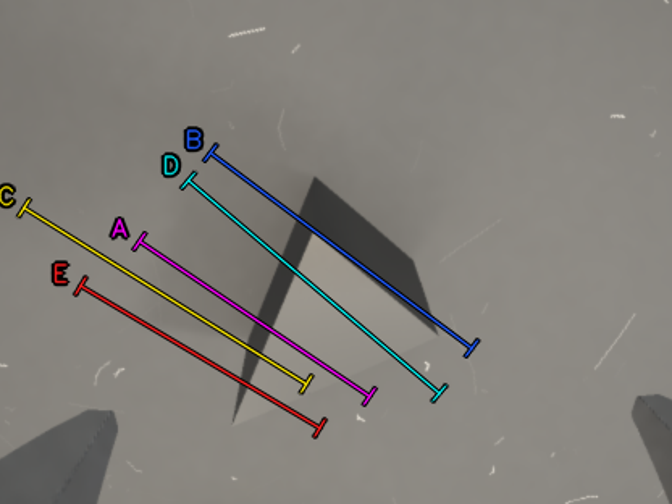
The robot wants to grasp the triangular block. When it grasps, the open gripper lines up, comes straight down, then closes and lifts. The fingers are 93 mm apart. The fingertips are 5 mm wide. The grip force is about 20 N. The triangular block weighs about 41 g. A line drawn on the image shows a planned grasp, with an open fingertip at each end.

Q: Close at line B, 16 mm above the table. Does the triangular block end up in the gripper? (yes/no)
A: yes
